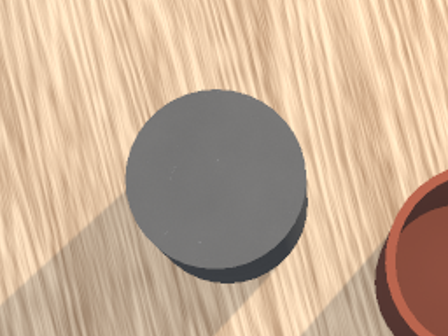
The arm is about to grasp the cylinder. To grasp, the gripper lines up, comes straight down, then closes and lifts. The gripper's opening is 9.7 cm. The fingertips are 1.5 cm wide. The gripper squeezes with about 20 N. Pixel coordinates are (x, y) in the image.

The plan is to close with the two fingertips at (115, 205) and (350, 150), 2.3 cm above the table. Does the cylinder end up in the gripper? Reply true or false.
true
